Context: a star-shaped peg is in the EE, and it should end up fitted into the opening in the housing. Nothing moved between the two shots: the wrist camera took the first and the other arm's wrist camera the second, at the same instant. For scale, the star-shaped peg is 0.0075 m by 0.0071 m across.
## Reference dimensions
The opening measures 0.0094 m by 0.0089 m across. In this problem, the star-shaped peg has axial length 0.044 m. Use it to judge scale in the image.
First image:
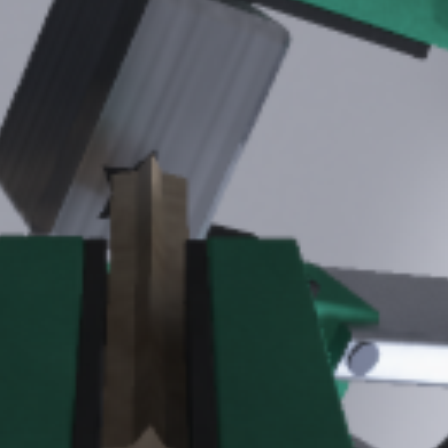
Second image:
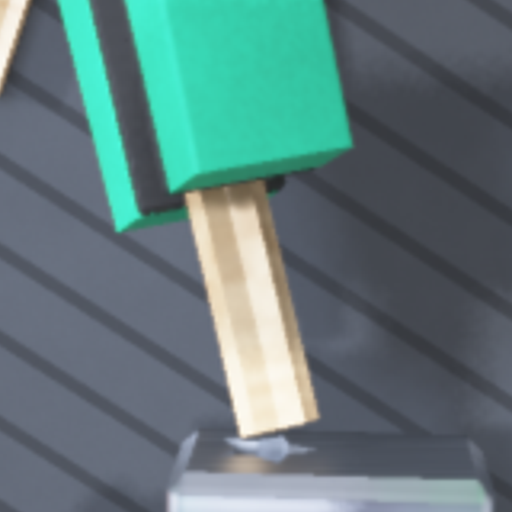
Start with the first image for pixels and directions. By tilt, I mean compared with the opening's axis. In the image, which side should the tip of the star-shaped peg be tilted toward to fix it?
Left

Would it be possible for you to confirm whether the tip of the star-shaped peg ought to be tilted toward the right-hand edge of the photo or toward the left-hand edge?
It ought to be tilted toward the left-hand edge.

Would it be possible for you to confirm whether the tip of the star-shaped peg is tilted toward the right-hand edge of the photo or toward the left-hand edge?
It is tilted toward the right-hand edge.

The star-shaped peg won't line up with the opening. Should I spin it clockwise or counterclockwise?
Spin it 22° clockwise.

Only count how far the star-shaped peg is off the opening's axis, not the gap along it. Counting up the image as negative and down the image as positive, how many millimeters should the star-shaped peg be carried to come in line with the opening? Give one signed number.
+1.3 mm

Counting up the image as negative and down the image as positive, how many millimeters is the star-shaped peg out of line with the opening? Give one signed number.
-1.3 mm

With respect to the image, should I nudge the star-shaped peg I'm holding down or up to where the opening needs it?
down

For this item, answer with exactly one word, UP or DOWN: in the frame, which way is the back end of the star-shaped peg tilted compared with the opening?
DOWN

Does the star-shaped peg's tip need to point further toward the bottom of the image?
Yes
